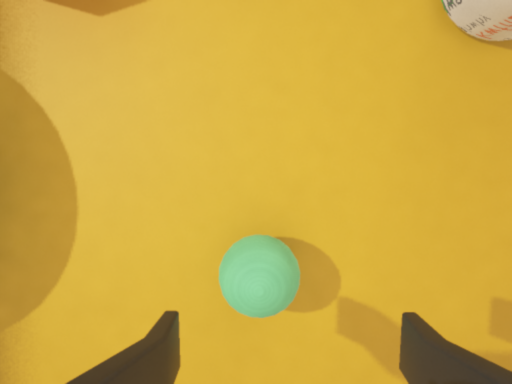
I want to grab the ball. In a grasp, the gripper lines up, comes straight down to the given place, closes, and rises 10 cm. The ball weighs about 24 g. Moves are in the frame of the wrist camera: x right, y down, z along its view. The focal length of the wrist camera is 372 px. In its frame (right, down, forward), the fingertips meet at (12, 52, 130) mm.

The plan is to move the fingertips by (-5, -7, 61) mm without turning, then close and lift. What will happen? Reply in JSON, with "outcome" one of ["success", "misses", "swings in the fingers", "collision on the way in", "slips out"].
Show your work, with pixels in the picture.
Open fingertips: (194, 278) and (344, 279)
Their height above the table: 26 mm
Way in: clear.
The fingers overlap it by 17 mm from their tips.
Width at the pads: 40 mm
Once gripped, the pads press on it about 10° from head-on.
Weight: about 24 g
Center of mass: (259, 275), 0 mm horizontally from the middle of where it's gripped
The pads can hold that.
Answer: {"outcome": "success"}

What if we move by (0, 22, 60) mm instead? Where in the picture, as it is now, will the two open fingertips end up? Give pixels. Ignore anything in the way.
(203, 336) and (354, 337)
